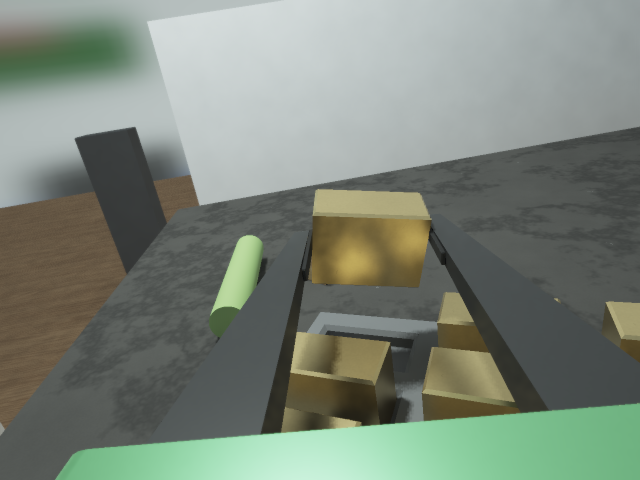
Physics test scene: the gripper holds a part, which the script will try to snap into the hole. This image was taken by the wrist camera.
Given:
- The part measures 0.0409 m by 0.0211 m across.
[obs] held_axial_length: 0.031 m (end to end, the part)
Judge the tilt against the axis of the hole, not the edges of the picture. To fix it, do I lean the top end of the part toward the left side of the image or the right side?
Left side
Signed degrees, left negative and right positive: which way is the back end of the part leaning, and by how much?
+10°
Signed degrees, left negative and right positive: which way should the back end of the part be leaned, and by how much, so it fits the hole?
-10°
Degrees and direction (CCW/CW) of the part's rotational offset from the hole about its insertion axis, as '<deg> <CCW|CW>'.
19 CCW
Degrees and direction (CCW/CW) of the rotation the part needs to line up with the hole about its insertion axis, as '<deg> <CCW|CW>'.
19 CW
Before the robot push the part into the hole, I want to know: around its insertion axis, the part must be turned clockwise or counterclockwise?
Clockwise
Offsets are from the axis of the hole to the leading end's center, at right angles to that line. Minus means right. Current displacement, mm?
-5.0 mm
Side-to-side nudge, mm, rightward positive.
-5.0 mm
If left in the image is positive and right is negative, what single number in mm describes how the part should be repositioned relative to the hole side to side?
+5.0 mm
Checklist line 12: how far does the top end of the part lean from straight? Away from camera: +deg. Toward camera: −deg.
-9°
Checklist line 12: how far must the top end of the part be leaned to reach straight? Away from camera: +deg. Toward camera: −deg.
9°
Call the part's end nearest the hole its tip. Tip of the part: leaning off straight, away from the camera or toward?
Away
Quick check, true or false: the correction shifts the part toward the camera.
True
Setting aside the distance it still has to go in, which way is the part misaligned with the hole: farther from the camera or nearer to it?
Farther
